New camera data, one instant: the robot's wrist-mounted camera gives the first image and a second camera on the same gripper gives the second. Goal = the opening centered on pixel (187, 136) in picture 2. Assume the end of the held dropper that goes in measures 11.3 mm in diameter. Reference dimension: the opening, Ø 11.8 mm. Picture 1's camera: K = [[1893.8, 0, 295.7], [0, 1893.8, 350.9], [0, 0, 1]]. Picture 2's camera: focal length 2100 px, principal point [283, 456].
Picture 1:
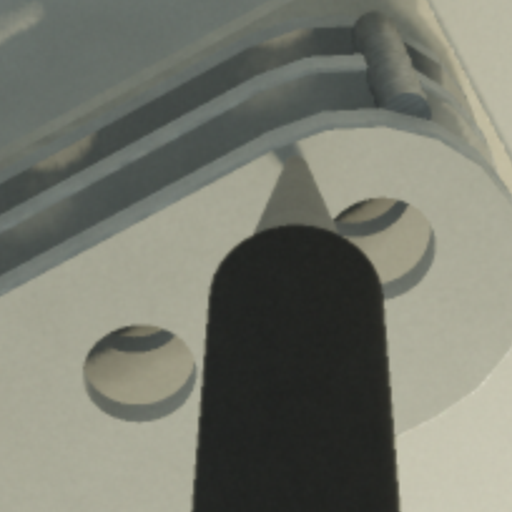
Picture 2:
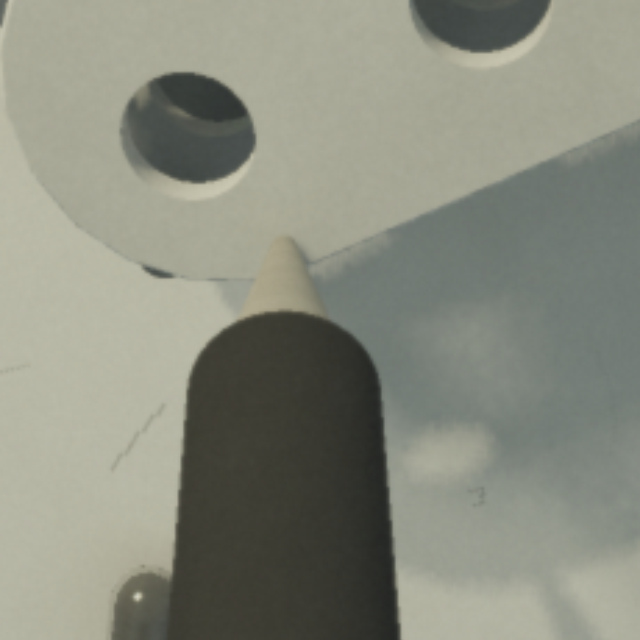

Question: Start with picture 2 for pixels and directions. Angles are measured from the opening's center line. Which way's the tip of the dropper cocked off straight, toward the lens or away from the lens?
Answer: Away
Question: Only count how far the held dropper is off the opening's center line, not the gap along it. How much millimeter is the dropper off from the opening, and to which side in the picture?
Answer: 10.7 mm to the right
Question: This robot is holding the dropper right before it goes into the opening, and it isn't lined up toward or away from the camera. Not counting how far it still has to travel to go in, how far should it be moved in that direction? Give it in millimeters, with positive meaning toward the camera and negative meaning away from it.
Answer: +7.1 mm
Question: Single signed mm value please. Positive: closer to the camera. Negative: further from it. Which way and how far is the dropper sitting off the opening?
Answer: -7.1
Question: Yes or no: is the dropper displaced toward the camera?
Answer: No
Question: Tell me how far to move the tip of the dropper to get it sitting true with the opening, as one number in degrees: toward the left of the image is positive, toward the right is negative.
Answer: -5.7°
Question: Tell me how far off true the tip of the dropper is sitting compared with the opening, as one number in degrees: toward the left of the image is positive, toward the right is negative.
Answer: 5.7°
